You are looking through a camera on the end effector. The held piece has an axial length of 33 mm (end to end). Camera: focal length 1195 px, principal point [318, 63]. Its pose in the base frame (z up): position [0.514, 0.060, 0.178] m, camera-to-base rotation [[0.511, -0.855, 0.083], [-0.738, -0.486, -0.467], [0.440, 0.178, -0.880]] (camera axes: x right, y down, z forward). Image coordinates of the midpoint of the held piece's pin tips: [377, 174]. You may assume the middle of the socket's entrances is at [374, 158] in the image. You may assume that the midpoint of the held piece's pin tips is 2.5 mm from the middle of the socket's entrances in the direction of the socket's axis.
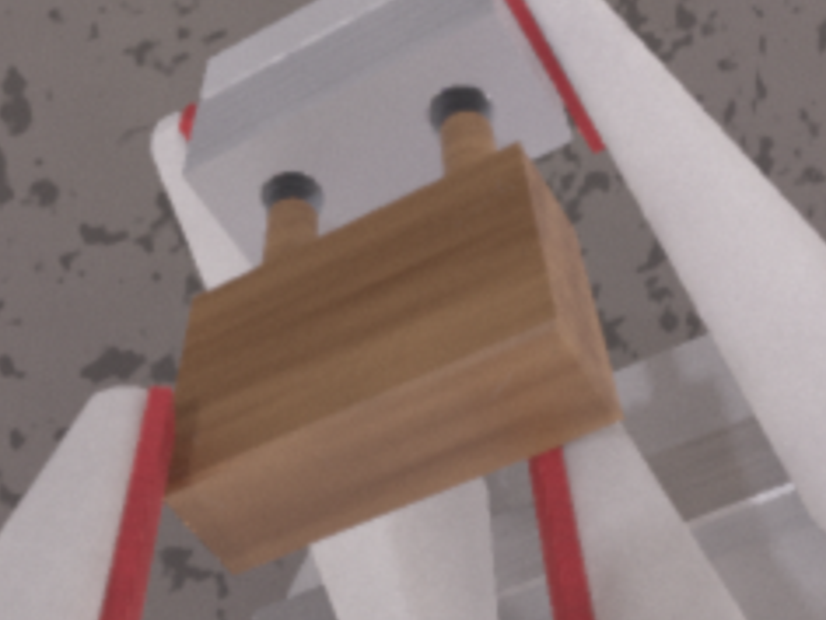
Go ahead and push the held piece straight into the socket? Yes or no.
Yes. It's lined up and straight, so push it straight in.

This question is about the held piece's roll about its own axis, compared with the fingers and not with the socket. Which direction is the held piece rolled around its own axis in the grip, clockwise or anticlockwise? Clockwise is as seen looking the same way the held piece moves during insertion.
Anticlockwise

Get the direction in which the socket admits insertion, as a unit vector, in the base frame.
[0.49, -0.21, -0.85]

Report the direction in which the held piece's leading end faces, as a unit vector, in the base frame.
[0.49, -0.21, -0.85]

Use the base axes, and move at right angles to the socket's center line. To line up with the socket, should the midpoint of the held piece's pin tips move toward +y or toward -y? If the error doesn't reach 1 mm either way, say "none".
none

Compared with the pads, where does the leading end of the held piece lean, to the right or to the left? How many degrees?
0°

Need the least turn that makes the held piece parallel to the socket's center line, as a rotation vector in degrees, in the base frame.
[0, 0, 0]

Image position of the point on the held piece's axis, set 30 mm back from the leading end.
[382, 426]

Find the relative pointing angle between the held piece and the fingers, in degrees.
0°

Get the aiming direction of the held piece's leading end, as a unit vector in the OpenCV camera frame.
[0.03, -0.47, 0.88]

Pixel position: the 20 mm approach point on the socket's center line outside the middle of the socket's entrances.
[376, 300]

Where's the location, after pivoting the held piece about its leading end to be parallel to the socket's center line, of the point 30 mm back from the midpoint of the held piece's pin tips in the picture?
[383, 424]

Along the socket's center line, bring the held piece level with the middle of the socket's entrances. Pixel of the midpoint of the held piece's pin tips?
[377, 159]
